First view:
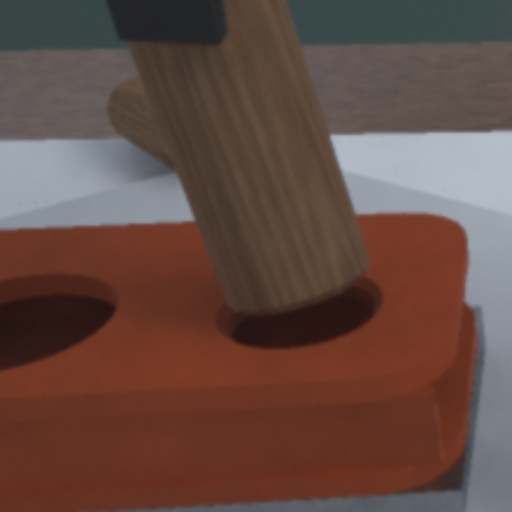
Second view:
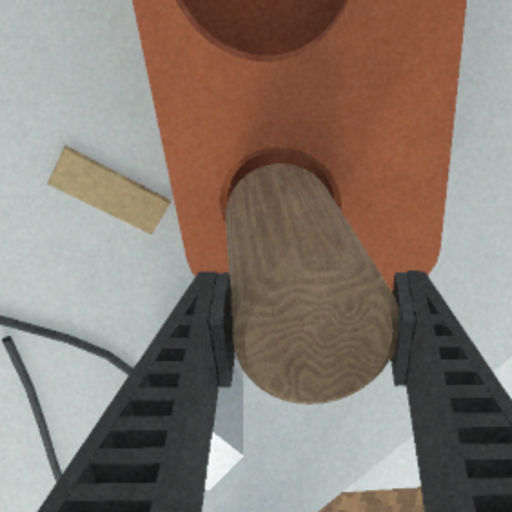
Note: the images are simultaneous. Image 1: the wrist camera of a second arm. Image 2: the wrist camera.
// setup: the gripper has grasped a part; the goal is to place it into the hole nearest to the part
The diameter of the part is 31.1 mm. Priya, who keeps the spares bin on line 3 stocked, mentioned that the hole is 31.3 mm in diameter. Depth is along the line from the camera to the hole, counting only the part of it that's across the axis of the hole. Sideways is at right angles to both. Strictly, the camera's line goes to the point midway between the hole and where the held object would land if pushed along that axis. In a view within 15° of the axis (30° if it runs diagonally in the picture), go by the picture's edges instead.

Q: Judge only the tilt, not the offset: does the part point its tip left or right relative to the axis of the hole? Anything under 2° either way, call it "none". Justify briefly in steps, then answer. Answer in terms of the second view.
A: Tip at (280,216)
50 mm back along its center line: (302,286)
If it were straight, that would be at (271,325)
The difference has a component of 27.3 px right
At about 4.55 px/mm, that's 27.3 / 4.55 = 6.0 mm
Its tail end leans asin(6.0 / 50) = 7° that way, so its tip points left
=> left
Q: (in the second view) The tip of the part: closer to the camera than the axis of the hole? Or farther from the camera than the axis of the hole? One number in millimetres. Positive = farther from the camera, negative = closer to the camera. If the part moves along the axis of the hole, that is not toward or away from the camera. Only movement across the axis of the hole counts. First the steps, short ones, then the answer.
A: The second view: tip at (280,216), hole at (280,205)
The first view: tip at (302,289), hole at (300,306)
Let g be the gap along the axis, d the offset away from the second view's camera, and s the offset to the right in the second view
s ≈ 0.1 mm
In the second view it looks 3.1 mm out along the axis: 0.47 g + 0.88 d = 3.1
In the first view it looks 3.7 mm out along the axis: 0.89 g - 0.19 d + 0.42 s = 3.7
Solving: g = 4.4 mm, d = 1.2 mm
=> 1.2
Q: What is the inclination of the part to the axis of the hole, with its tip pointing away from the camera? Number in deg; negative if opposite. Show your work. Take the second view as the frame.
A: Tip at (280,216)
50 mm back along its center line: (302,286)
If it were straight, that would be at (271,325)
The difference has a component of 37.9 px closer to the camera
At about 3.62 px/mm, that's 37.9 / 3.62 = 10.5 mm
Its tail end leans asin(10.5 / 50) = 12° that way, so its tip points farther from the camera
=> 12
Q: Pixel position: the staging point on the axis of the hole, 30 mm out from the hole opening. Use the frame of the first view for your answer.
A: (276,179)
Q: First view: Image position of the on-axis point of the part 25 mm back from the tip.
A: (264,179)
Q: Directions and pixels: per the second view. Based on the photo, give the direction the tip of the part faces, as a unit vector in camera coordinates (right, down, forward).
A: [-0.17, -0.46, 0.87]
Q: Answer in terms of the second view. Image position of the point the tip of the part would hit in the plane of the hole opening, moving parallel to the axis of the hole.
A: (280,209)
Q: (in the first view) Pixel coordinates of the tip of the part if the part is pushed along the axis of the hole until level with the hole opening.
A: (306,306)
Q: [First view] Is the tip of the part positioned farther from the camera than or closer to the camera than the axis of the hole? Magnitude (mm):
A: 0.4 mm closer
